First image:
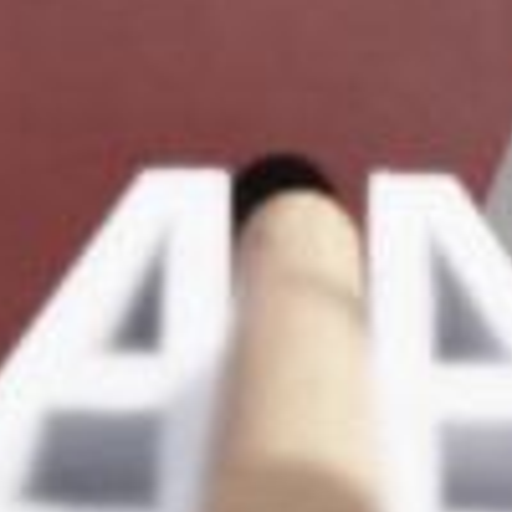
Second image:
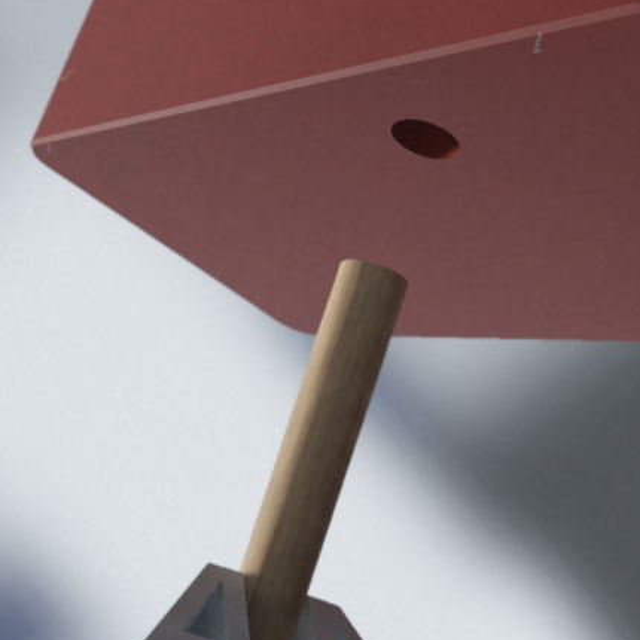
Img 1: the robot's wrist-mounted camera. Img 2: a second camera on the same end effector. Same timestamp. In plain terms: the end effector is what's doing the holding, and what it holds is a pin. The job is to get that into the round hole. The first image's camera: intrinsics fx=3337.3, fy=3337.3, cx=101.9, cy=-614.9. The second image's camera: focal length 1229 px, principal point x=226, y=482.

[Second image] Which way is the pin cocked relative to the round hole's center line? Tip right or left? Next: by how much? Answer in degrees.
left, 3 degrees
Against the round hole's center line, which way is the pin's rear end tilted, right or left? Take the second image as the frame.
right
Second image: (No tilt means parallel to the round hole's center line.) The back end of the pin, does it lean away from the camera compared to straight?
Yes
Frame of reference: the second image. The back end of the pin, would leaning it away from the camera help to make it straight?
No
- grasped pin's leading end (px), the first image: x=298, y=255
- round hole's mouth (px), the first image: x=282, y=210
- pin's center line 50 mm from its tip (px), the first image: x=296, y=421
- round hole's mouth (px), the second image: x=425, y=139
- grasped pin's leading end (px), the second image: x=374, y=273
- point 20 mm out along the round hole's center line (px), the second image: x=344, y=353
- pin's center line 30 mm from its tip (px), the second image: x=261, y=618
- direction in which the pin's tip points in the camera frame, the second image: [0.32, -0.95, 0.07]
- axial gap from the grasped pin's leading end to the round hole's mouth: 13 mm
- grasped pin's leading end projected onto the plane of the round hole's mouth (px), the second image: x=425, y=139
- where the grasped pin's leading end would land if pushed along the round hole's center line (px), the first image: x=282, y=210
